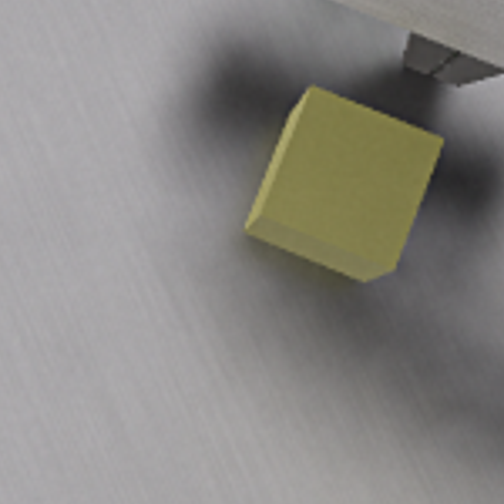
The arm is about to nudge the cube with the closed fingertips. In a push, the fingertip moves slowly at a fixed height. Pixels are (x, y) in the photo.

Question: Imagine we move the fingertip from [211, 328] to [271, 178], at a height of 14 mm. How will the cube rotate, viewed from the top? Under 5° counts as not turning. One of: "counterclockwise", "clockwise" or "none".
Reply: clockwise
